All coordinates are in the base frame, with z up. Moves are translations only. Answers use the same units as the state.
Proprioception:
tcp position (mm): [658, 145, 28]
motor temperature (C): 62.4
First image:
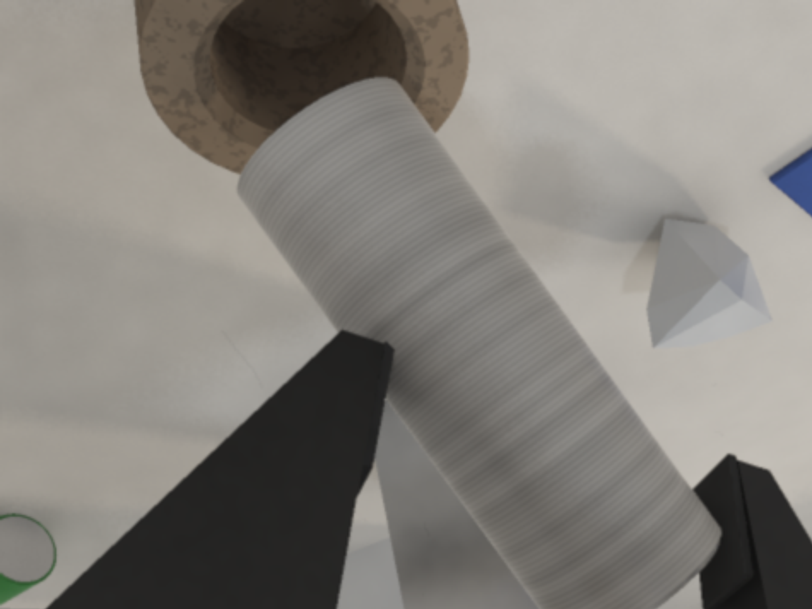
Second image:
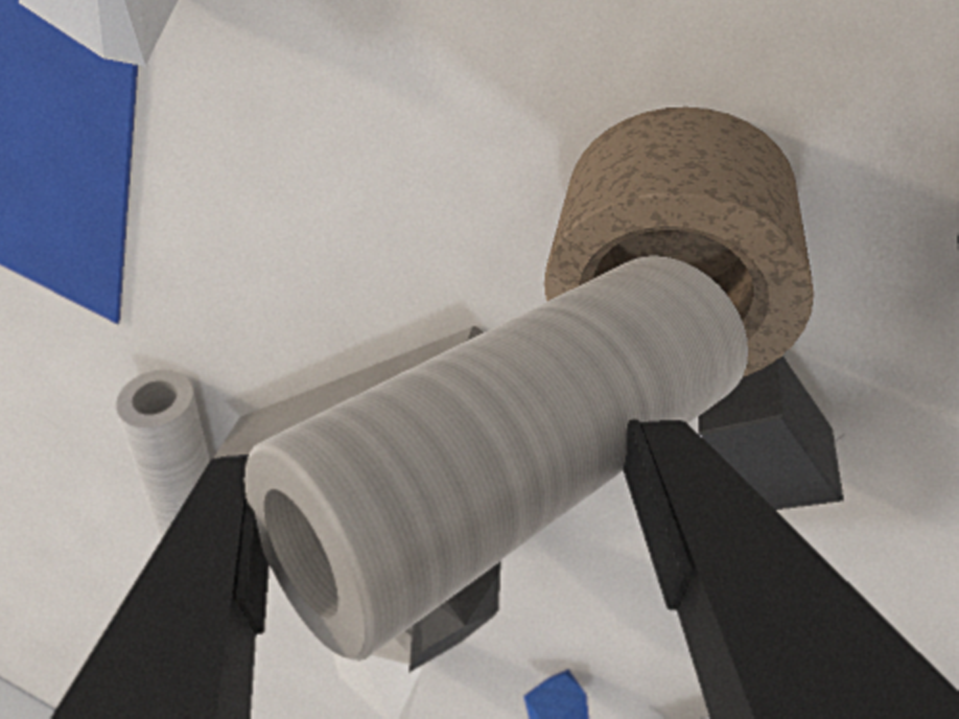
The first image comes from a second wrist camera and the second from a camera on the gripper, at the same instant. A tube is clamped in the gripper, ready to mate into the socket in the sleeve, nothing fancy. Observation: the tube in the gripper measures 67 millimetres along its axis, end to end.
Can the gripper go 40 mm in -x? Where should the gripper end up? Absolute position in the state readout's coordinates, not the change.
[618, 145, 28]
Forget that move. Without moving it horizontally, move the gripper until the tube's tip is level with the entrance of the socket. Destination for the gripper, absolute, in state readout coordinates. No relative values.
[658, 145, 18]
